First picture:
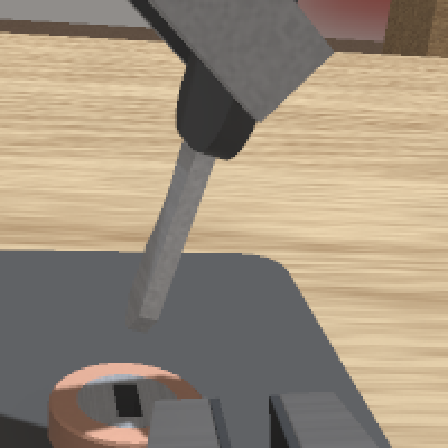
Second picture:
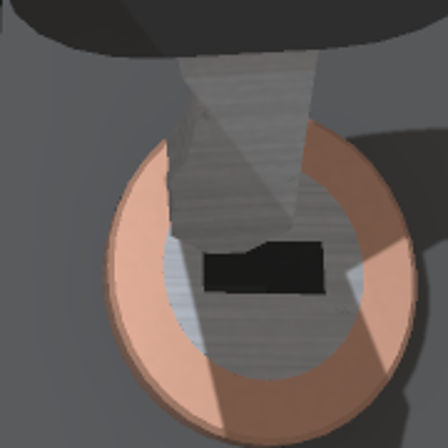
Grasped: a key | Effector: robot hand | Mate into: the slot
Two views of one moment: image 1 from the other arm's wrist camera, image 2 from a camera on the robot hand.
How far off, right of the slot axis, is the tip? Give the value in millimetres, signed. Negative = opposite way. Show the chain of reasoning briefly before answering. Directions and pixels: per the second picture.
Tip at (225, 232), slot at (263, 267)
Gap along the axis ≈ 9.0 mm
Pushed straight in, it lands at (208, 251)
Its miss has a component of 54.5 px left
Scale that way ≈ 14.82 px/mm
Offset = 54.5 / 14.82 = 3.7 mm
So: -3.7
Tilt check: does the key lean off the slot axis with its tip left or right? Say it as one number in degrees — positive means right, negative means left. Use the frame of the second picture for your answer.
+5
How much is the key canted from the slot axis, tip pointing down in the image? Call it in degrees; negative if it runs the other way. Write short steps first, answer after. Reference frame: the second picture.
Tip at (225, 232)
20 mm back along its center line: (238, 74)
If it were straight, that would be at (276, 176)
The difference has a component of 104.7 px up in the image
At about 19.84 px/mm, that's 104.7 / 19.84 = 5.3 mm
Its tail end leans asin(5.3 / 20) = 15° that way, so its tip points down in the image
So: +15
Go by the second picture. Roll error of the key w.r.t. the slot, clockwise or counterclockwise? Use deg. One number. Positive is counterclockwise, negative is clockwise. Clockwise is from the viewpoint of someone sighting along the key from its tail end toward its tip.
+3
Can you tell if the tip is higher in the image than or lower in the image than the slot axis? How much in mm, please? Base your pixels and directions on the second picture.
higher, 0.9 mm
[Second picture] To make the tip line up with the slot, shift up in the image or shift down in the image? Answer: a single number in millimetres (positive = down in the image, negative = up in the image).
+0.9
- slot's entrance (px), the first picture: (127, 400)
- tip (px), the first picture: (135, 327)
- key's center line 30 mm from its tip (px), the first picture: (211, 112)
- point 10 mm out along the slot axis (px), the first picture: (132, 333)
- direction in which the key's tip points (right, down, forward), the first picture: [-0.32, 0.90, 0.30]
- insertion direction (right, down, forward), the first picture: [-0.07, 0.90, 0.43]
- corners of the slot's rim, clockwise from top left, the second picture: (202, 239), (322, 242), (325, 294), (203, 292)
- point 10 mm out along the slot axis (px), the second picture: (288, 246)
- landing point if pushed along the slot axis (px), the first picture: (131, 385)
